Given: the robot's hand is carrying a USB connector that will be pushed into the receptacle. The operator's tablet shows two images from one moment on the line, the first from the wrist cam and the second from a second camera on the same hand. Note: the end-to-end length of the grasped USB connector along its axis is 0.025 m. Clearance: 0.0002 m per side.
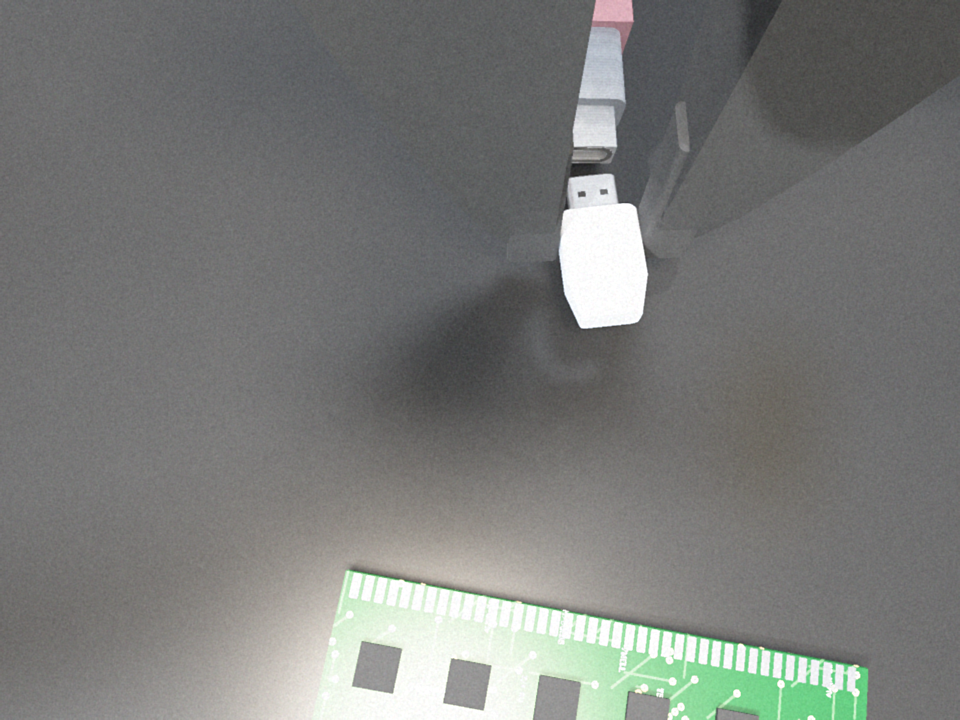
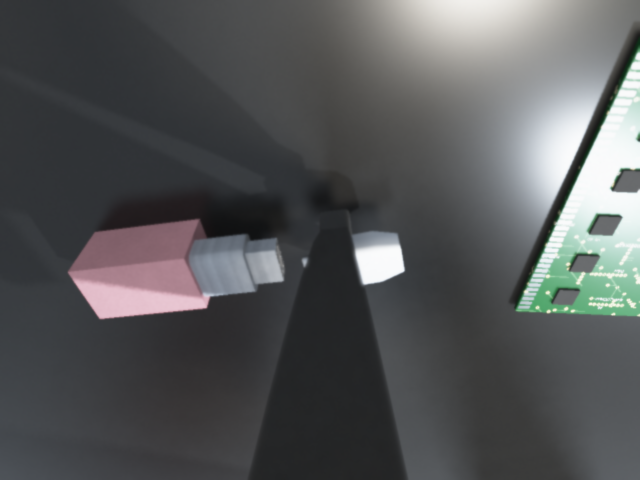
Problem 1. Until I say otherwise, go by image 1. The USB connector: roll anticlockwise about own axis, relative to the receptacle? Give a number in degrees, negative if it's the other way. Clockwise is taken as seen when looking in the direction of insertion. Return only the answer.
5
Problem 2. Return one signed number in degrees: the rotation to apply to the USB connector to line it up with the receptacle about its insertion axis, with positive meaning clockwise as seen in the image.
5
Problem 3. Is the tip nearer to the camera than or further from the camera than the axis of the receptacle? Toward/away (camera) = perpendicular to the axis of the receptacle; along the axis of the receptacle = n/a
Nearer
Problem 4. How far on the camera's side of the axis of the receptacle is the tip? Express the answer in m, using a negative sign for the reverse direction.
0.0046
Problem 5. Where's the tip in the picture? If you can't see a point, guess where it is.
(589, 178)
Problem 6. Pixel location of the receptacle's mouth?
(581, 154)
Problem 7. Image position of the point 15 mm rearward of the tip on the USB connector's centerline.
(601, 261)
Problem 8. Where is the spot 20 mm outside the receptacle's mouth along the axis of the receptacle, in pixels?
(588, 260)
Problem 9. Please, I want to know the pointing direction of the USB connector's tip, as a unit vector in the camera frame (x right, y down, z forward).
[-0.10, -0.96, 0.26]
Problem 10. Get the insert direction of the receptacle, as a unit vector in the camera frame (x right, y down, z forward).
[-0.02, -0.97, 0.26]
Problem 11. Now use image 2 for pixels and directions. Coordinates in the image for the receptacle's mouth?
(280, 259)
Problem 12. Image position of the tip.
(305, 268)
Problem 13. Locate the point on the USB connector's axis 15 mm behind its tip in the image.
(362, 258)
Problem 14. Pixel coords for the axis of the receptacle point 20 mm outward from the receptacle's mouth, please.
(352, 251)
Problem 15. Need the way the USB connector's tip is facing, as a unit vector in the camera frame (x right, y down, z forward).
[-0.97, 0.18, 0.16]
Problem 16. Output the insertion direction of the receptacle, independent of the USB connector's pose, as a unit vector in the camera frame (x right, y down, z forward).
[-0.99, 0.11, 0.11]
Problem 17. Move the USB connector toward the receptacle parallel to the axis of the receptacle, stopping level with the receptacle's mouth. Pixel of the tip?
(278, 271)
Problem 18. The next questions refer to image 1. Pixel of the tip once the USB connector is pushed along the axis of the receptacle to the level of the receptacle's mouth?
(586, 139)
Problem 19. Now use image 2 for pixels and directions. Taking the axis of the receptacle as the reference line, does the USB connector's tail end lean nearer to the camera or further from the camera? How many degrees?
Nearer, 3 degrees
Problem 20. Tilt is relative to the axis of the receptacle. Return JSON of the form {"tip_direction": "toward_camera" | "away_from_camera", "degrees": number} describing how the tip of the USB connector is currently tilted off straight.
{"tip_direction": "away_from_camera", "degrees": 3}
